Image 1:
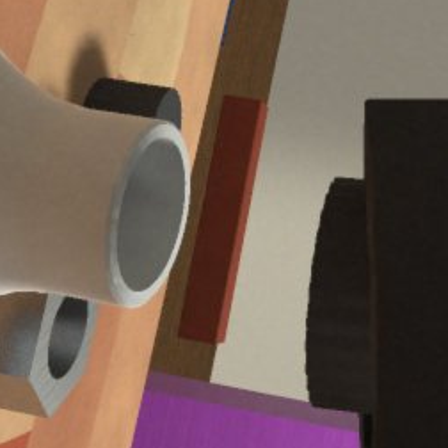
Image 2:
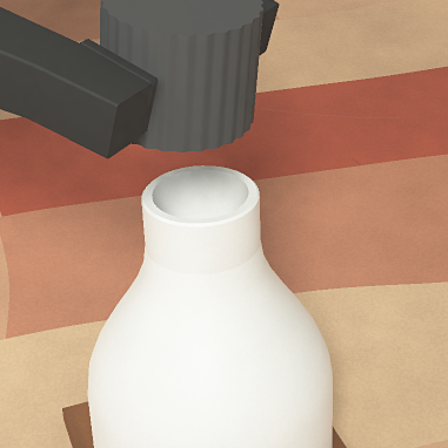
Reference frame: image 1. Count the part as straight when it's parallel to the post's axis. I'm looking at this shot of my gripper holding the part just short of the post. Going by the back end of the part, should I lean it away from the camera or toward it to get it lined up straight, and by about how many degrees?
Toward the camera, 4°

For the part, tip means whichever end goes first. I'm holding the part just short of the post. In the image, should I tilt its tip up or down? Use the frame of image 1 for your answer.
Up

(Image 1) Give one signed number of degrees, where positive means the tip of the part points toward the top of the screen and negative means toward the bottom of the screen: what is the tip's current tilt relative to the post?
-5

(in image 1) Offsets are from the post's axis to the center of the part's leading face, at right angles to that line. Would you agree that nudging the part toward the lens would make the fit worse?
No

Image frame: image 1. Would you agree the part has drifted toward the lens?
No

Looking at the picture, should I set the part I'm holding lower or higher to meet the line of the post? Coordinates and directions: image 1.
higher

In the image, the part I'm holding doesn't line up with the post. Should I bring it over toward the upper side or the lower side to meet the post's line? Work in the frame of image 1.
upper

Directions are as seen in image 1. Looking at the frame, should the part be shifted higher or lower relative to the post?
Higher
